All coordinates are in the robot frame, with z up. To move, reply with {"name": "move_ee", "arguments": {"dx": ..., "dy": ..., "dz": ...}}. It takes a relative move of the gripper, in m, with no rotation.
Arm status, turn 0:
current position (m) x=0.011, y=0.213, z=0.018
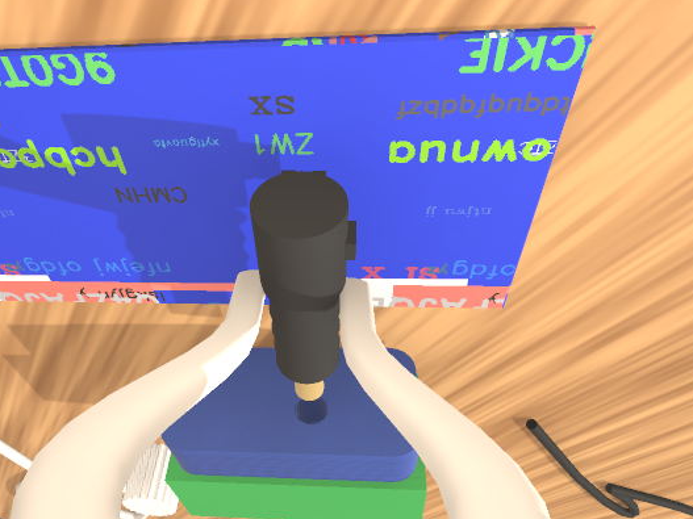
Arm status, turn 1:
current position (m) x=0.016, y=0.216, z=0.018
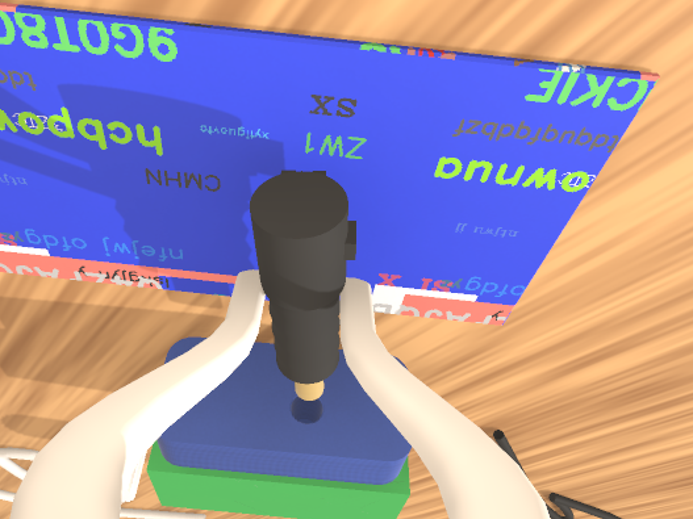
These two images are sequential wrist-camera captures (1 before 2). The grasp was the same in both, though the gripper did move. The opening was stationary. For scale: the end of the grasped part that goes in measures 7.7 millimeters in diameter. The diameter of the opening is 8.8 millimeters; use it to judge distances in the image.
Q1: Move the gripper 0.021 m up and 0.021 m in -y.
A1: {"name": "move_ee", "arguments": {"dx": 0.000, "dy": -0.021, "dz": 0.021}}
